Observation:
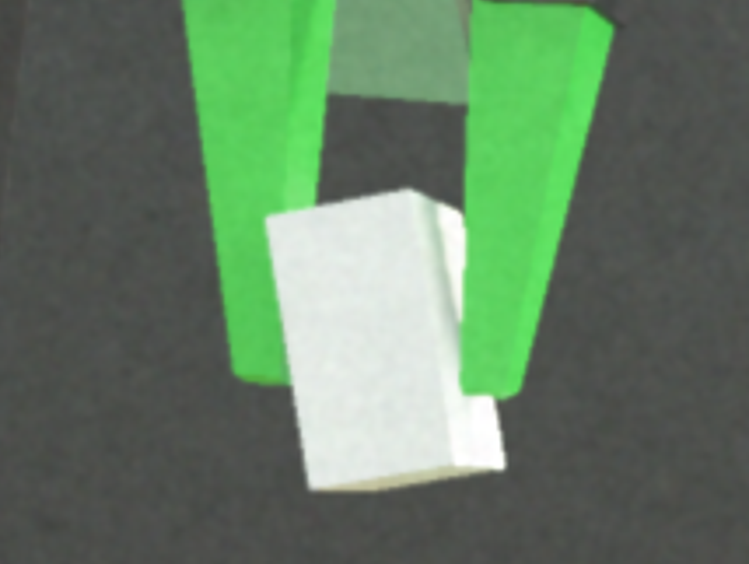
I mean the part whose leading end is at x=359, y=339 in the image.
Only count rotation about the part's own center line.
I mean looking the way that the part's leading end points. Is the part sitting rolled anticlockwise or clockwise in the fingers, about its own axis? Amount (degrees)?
14° clockwise
